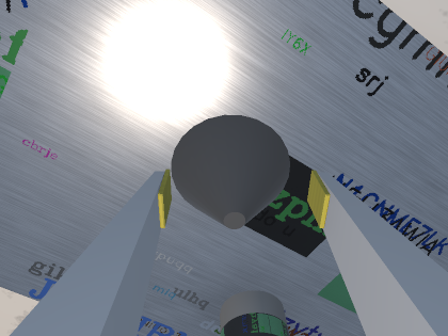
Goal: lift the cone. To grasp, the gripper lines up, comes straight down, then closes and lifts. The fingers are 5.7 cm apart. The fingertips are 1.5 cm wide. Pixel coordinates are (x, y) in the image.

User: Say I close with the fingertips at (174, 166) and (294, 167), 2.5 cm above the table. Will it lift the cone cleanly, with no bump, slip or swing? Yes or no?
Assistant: No
